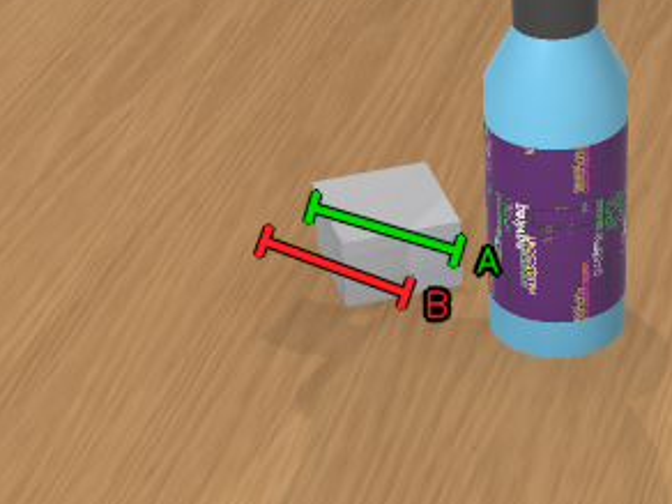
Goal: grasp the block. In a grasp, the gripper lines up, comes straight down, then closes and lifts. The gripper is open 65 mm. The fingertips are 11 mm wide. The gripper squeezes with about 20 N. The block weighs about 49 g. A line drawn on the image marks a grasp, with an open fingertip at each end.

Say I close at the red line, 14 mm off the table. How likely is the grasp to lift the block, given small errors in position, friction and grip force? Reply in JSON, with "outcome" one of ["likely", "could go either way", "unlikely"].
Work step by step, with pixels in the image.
Open fingertips: (264, 241) and (406, 293)
Way in: clear.
The fingers overlap it by 13 mm from their tips.
They meet a corner or a slope.
That's too steep for friction to hold.
Answer: {"outcome": "unlikely"}
